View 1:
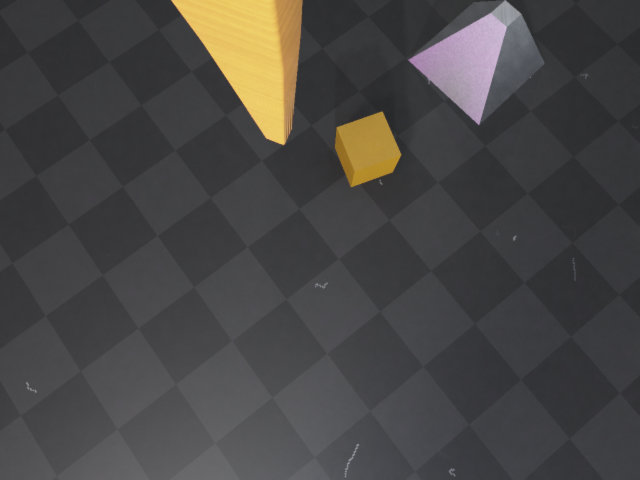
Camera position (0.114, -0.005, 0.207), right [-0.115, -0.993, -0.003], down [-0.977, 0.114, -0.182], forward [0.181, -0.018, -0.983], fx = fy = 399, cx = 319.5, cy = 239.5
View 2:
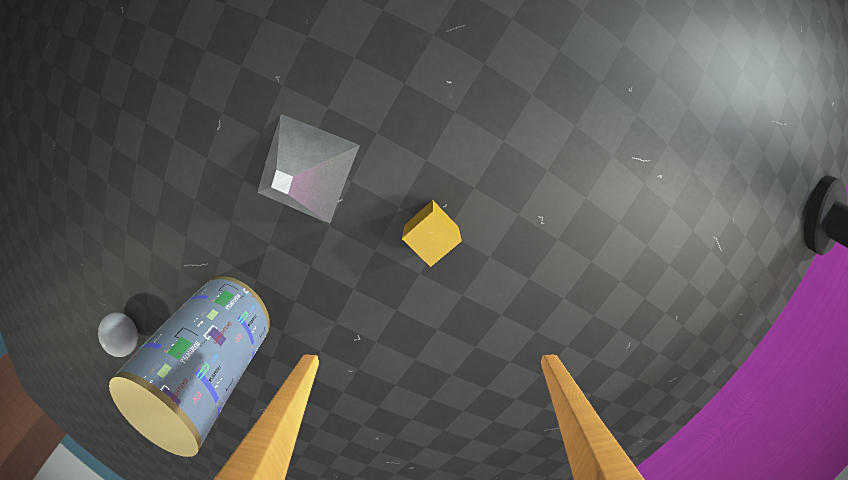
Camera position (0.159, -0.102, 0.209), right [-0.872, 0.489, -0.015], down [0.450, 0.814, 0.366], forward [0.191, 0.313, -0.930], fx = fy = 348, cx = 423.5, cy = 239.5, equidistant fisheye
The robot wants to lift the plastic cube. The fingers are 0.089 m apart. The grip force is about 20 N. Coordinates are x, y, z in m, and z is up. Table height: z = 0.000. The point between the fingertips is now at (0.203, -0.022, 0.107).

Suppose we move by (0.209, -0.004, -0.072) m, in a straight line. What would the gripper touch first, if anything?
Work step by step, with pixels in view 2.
Path of the gripper's tip: (429, 363) to (205, 375)
Height above the table: 0.107 m to 0.036 m
After 0.090 m, a finger hits the can at (183, 423).
Answer: The can

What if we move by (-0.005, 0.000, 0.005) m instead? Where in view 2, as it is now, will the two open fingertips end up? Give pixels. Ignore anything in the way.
(323, 362) and (555, 361)

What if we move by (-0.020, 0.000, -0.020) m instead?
(365, 313) and (570, 310)

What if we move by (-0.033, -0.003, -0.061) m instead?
(397, 255) and (563, 254)

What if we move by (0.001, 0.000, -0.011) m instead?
(322, 343) and (532, 343)
